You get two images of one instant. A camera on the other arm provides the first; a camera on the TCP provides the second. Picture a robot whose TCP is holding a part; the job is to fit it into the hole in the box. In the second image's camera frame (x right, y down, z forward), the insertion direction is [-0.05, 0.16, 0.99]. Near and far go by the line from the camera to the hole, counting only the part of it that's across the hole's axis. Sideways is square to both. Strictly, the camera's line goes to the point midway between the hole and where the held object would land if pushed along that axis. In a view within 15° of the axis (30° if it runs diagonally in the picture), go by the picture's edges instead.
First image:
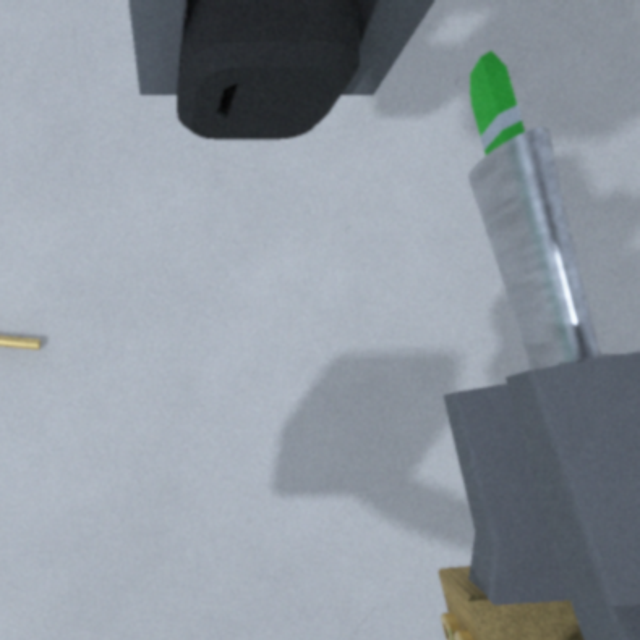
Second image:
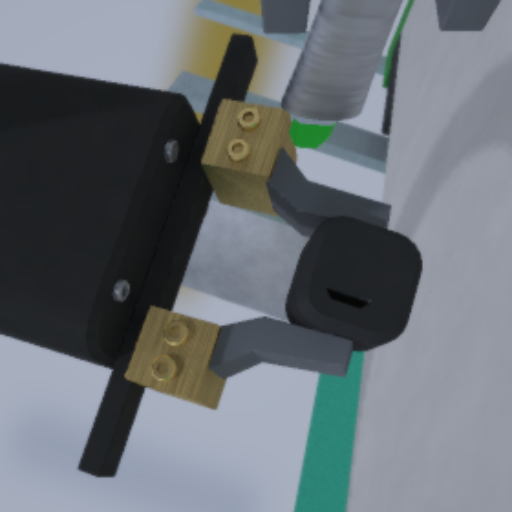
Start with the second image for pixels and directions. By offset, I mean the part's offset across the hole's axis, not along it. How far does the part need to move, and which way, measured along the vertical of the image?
30.3 mm toward the bottom

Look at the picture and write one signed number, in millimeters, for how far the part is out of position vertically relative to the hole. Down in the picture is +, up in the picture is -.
-30.3 mm

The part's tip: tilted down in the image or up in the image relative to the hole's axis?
Down

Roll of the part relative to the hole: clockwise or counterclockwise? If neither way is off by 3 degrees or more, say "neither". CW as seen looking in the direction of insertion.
Counterclockwise

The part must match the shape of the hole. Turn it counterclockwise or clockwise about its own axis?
Clockwise

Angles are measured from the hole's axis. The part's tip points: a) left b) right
a
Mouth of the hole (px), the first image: [227, 101]
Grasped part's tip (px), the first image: [479, 64]
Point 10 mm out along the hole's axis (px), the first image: [227, 166]
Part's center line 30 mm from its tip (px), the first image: [549, 314]
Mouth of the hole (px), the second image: [347, 298]
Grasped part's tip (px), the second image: [306, 146]
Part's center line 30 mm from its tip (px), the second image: [353, 22]
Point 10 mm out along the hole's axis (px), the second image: [361, 288]
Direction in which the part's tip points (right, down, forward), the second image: [-0.11, 0.37, 0.92]
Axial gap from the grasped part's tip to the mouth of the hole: 5.7 mm
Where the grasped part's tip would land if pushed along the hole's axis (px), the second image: [301, 158]
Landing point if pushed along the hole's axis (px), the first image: [477, 17]

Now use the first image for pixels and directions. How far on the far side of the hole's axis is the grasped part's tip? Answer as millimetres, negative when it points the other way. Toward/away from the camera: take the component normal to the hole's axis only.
-7.1

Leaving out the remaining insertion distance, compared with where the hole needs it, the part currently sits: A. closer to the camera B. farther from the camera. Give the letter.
A
